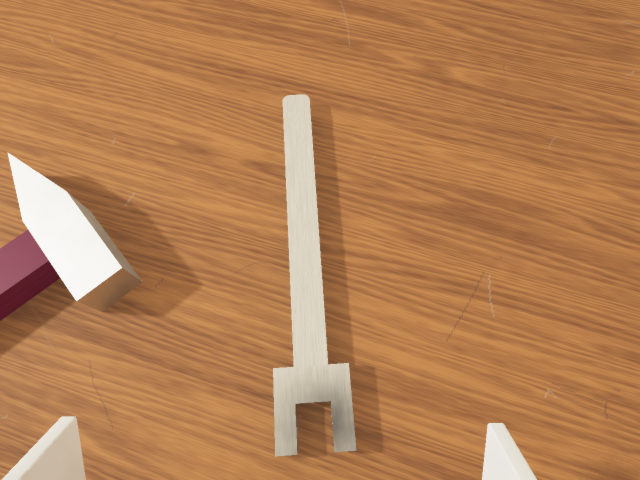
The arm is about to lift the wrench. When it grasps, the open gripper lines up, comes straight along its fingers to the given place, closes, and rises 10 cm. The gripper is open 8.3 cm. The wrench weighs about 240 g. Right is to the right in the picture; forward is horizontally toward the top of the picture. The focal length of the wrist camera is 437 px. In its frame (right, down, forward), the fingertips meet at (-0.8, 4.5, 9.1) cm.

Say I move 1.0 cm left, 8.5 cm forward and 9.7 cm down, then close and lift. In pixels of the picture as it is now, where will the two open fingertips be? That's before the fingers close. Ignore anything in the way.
(202, 241) and (372, 242)

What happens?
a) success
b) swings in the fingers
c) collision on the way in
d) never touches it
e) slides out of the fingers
d
